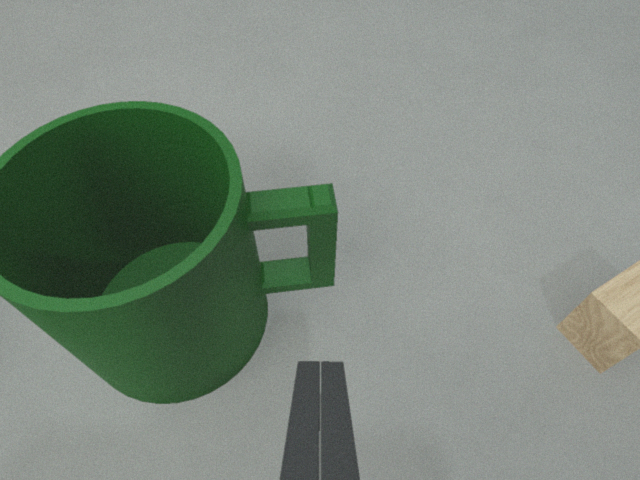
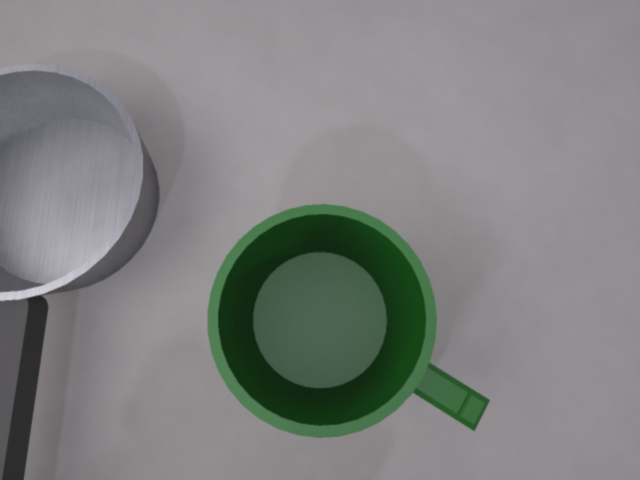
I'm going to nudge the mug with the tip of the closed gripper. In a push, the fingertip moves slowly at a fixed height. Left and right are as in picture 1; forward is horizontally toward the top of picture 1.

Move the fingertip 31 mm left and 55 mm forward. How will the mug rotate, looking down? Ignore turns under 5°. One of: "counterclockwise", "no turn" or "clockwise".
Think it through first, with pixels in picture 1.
The push goes from (320, 382) to (229, 220).
In picture 1, it goes mostly up.
The center of mass is at (173, 271). Projected to the push's height, it's at (156, 238).
The push's line passes right of the center of mass.
Pushing up, right of the center of mass, turns it counterclockwise.
Answer: counterclockwise
